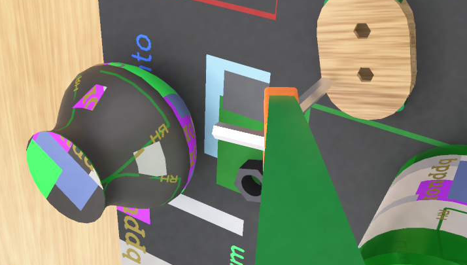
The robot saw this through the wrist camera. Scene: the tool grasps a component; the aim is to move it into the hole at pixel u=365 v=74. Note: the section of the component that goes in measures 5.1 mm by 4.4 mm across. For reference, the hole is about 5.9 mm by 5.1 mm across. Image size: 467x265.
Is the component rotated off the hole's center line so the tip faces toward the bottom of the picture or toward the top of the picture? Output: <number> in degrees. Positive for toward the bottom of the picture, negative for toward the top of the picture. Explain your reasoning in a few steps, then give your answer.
Tip at (326, 83)
30 mm back along its center line: (285, 120)
If it were straight, that would be at (288, 119)
The difference has a component of 1.7 px toward the bottom of the picture
At about 2.96 px/mm, that's 1.7 / 2.96 = 0.6 mm
Its back end leans asin(0.6 / 30) = 1° that way, so its tip points toward the top of the picture
Answer: -1
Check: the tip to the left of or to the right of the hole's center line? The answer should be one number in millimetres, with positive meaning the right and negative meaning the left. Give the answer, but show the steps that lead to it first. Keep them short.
Tip at (326, 83), hole at (365, 74)
Gap along the axis ≈ 2.6 mm
Pushed straight in, it lands at (328, 80)
Its miss has a component of 36.0 px to the left
Scale that way ≈ 2.86 px/mm
Offset = 36.0 / 2.86 = 12.6 mm
Answer: -12.6
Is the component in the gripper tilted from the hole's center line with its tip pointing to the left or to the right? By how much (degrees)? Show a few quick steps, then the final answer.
Tip at (326, 83)
30 mm back along its center line: (285, 120)
If it were straight, that would be at (288, 119)
The difference has a component of 3.3 px to the left
At about 3.12 px/mm, that's 3.3 / 3.12 = 1.1 mm
Its back end leans asin(1.1 / 30) = 2° that way, so its tip points to the right
Answer: Right, 2 degrees
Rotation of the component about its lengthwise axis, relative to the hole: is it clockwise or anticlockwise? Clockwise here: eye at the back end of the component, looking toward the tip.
Clockwise
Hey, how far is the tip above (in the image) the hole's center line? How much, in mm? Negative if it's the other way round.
-4.7
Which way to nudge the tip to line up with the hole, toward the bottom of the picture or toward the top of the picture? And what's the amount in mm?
Up, 4.7 mm
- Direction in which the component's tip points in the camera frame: [0.51, -0.43, 0.74]
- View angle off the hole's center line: 27 degrees
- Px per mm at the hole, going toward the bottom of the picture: 2.8
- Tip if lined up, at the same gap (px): (362, 77)
